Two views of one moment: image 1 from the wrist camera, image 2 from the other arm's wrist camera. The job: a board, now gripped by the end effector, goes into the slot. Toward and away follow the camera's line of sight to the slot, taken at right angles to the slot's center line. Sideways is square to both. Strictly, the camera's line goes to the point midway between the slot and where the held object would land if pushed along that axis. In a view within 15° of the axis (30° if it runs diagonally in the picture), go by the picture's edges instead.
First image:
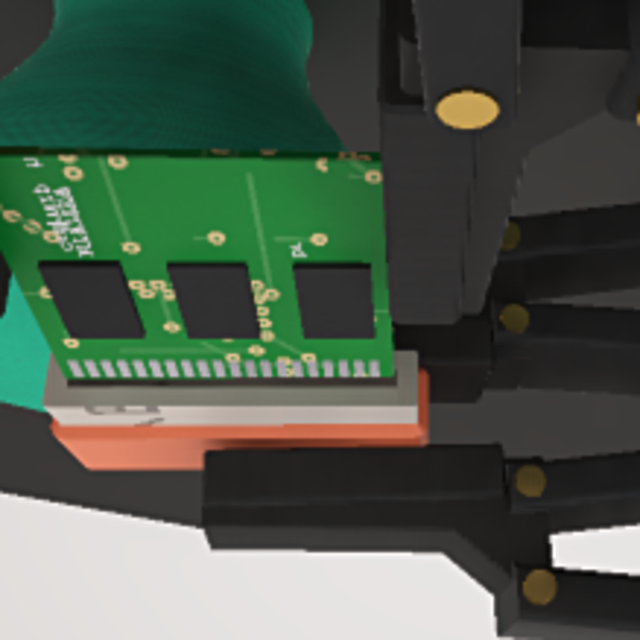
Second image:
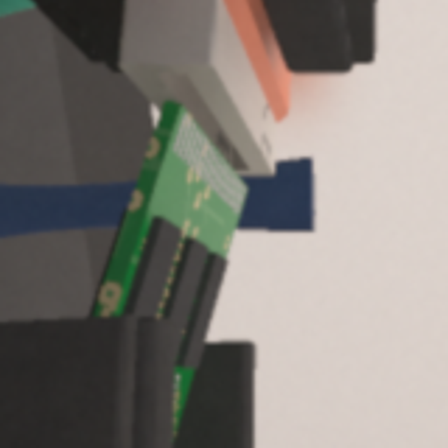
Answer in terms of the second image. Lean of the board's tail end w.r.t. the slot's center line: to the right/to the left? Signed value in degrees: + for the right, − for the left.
-12
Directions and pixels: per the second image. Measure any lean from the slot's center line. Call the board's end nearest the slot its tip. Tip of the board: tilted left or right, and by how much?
Right by 12°
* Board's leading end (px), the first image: (232,373)
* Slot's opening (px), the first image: (235,378)
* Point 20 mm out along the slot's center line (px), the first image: (207,312)
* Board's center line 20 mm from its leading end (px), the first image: (206,274)
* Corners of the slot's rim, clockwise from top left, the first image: (69,369), (397,369), (397,387), (66,387)
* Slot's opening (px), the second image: (213,131)
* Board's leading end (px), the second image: (214,151)
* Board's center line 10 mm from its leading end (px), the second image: (187,239)
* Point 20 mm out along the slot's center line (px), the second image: (199,315)
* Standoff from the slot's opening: 2 mm
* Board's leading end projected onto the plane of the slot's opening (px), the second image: (215,131)
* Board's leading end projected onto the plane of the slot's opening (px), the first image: (235,380)
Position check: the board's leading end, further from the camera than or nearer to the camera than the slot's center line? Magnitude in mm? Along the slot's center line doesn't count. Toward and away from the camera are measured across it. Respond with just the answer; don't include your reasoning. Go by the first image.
0 mm
